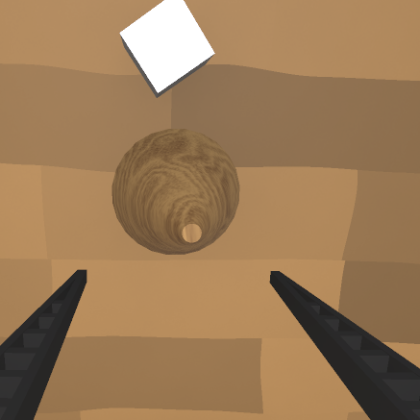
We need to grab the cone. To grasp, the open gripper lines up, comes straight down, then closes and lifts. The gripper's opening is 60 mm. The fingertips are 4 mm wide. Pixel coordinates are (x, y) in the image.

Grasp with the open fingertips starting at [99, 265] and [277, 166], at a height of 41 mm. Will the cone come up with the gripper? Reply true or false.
true
